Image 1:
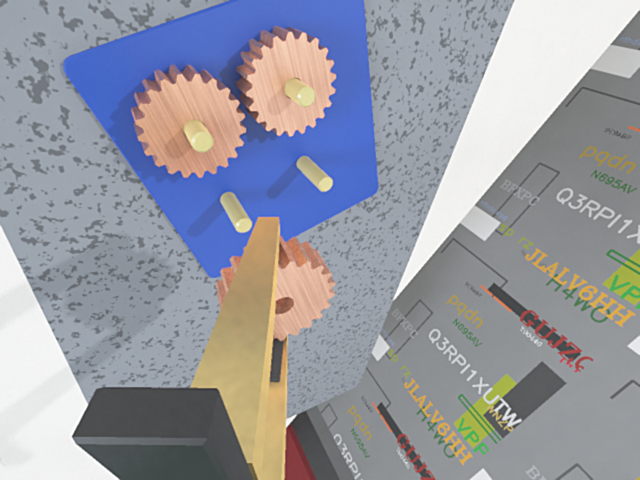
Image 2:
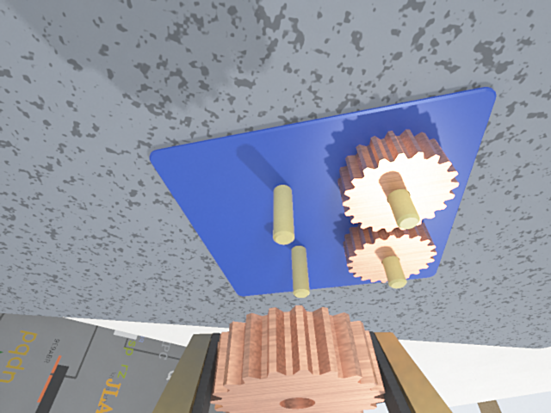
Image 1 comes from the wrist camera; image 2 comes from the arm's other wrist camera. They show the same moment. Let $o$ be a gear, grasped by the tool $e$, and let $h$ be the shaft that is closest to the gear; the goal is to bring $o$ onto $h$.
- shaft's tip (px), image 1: [244, 226]
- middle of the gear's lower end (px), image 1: [271, 279]
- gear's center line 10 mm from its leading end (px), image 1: [279, 297]
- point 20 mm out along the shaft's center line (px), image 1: [259, 251]
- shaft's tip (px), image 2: [283, 239]
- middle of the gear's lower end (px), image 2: [293, 345]
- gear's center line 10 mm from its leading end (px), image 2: [296, 383]
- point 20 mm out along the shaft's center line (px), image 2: [284, 286]
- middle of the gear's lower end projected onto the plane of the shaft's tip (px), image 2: [289, 236]
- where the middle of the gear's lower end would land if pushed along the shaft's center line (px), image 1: [239, 224]
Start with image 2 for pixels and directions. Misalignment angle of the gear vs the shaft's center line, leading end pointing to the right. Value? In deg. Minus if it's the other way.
-1
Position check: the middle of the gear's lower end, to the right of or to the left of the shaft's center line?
right
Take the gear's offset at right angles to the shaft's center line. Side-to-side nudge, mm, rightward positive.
-2.2 mm
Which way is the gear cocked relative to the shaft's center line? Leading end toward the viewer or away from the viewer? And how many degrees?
away, 5 degrees
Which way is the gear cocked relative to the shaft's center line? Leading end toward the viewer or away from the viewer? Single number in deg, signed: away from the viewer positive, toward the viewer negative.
5
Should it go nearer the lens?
No
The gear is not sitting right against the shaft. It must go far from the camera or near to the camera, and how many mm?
Far from the camera, by 2.0 mm.
